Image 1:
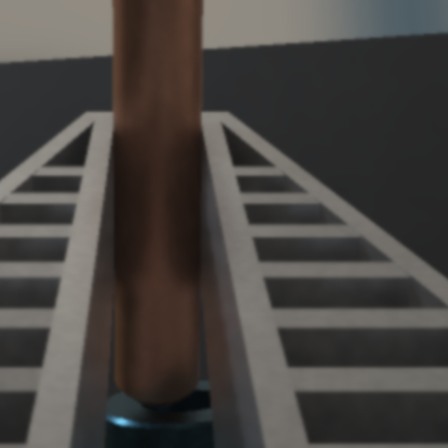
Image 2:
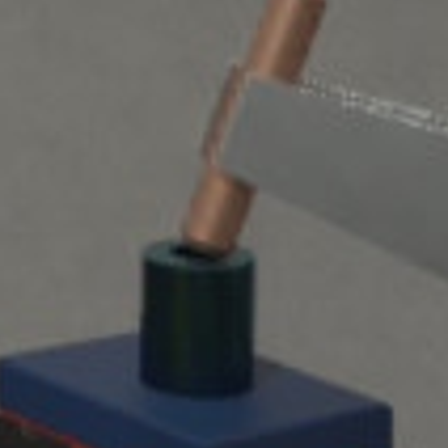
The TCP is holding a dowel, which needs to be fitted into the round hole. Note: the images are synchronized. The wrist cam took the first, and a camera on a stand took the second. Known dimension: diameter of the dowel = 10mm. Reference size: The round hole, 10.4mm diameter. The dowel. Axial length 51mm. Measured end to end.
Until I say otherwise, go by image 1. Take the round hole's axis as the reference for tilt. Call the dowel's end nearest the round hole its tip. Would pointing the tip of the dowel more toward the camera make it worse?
No
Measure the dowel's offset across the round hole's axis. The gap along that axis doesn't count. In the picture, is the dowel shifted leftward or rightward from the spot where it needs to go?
It's shifted leftward.
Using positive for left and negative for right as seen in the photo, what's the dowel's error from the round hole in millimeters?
+3.1 mm
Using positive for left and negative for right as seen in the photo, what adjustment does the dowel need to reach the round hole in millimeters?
-3.1 mm
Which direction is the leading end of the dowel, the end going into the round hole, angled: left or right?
left
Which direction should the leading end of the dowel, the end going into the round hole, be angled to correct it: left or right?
right
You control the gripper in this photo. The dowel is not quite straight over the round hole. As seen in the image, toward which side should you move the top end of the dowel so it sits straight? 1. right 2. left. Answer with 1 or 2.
2
